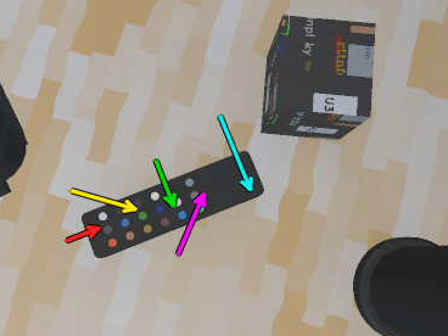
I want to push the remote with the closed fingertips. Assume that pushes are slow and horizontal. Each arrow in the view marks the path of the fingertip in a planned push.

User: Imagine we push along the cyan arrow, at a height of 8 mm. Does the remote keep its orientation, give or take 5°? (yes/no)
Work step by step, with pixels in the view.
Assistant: The push goes from (220, 116) to (250, 189).
In the view, it goes mostly down.
The center of mass is at (173, 204).
The push's line passes right of the center of mass.
Pushing down, right of the center of mass, turns it clockwise.
Answer: no
